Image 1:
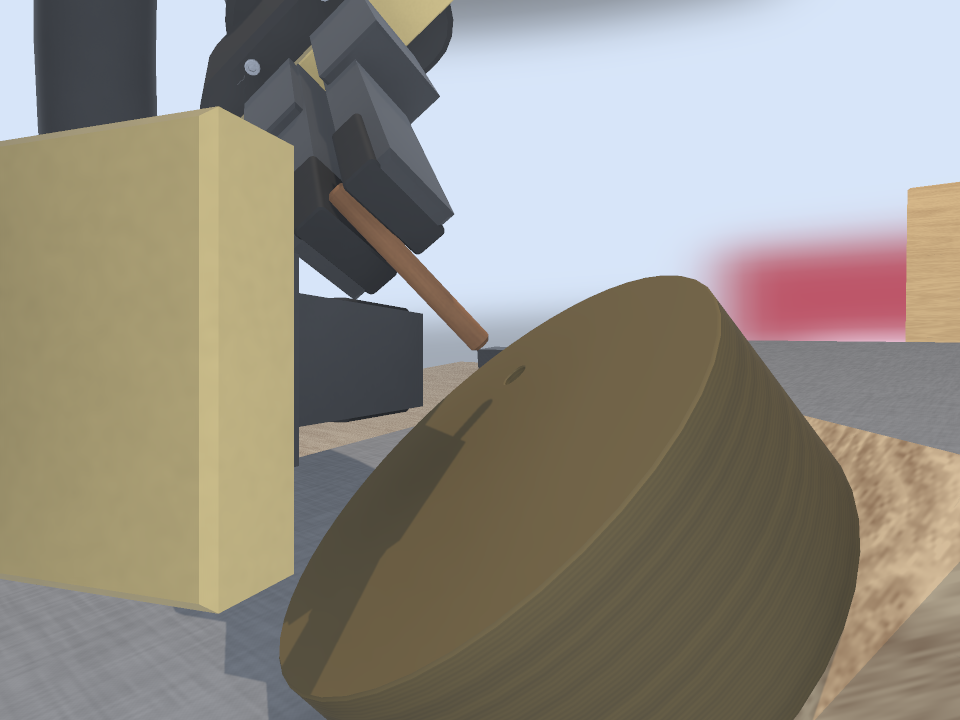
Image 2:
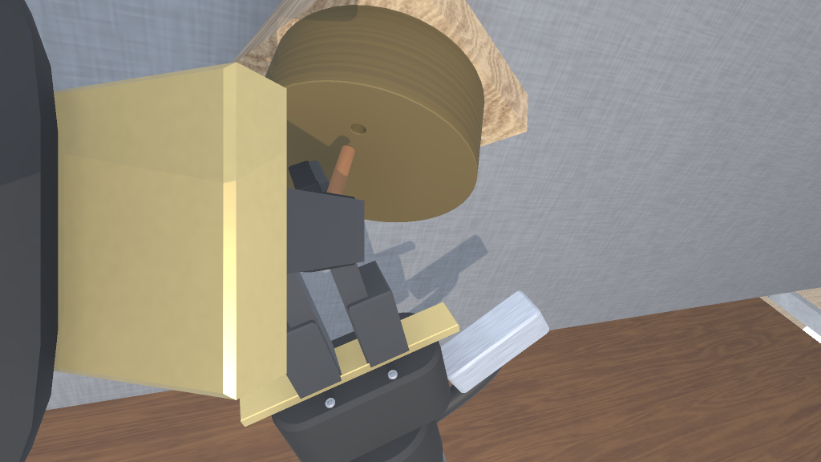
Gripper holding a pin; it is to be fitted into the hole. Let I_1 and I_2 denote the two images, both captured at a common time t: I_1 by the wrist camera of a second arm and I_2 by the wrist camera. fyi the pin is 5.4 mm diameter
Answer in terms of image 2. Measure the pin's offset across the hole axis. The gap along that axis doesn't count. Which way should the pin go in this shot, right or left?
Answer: It should go right.
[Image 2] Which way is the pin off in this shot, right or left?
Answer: It's off to the left.
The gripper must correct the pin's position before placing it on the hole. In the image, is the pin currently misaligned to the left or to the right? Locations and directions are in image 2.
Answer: To the left
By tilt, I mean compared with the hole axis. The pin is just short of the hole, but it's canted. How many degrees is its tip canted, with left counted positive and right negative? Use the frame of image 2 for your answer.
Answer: -2.6°
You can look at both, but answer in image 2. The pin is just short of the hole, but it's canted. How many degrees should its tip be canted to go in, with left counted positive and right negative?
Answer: +2.6°
